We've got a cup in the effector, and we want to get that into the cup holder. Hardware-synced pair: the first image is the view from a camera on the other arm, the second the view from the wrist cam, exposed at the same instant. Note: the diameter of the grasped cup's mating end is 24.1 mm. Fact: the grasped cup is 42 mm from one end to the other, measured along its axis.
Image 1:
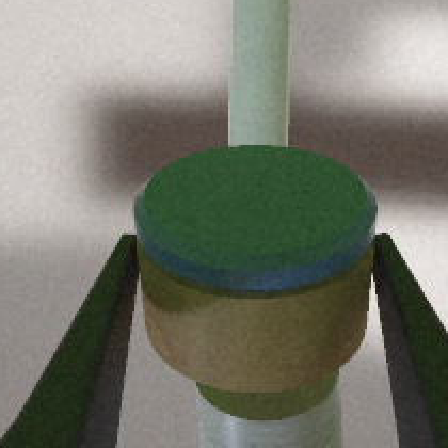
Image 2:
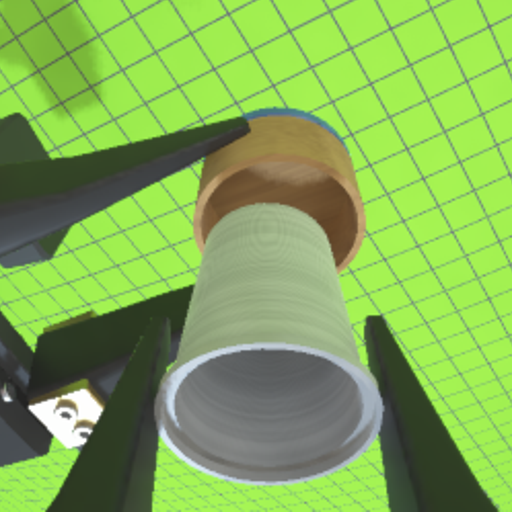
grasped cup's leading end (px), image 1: (266, 369)
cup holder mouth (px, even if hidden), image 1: (256, 316)
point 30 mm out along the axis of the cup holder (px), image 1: (257, 431)
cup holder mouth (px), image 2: (279, 229)
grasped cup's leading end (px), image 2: (267, 257)
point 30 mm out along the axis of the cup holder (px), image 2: (283, 329)
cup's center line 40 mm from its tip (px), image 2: (268, 412)
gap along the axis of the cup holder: 10.4 mm
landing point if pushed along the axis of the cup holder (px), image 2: (267, 226)
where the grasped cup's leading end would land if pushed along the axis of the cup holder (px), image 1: (266, 324)

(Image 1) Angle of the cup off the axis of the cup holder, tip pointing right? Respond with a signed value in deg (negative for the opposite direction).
-3

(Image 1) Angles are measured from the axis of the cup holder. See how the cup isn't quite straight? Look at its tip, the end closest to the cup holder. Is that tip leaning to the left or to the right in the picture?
Left

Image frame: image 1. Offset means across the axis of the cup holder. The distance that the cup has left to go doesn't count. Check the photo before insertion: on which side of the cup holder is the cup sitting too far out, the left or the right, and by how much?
The right, 1.7 mm

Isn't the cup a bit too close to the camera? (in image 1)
Yes

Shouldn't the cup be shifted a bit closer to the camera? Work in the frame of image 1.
No

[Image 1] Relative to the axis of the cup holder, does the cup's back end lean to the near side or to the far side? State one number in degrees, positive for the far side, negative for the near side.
1
